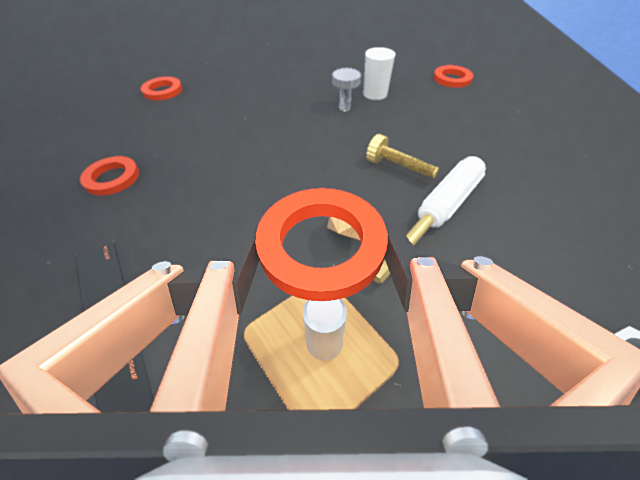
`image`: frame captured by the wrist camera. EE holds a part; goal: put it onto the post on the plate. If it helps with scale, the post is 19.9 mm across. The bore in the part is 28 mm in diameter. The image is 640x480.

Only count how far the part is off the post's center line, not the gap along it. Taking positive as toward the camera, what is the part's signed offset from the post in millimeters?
-3.9 mm
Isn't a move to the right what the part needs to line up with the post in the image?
Yes
